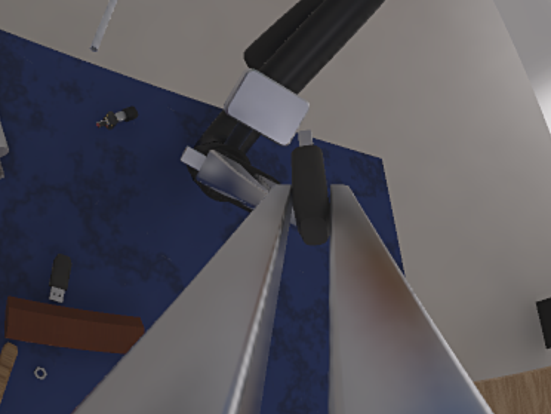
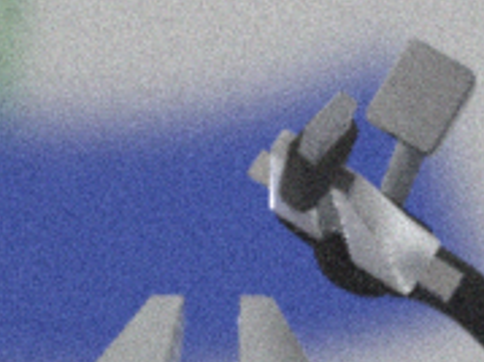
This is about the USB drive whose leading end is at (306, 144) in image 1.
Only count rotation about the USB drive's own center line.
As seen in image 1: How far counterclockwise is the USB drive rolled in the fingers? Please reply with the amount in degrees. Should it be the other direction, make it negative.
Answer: 5
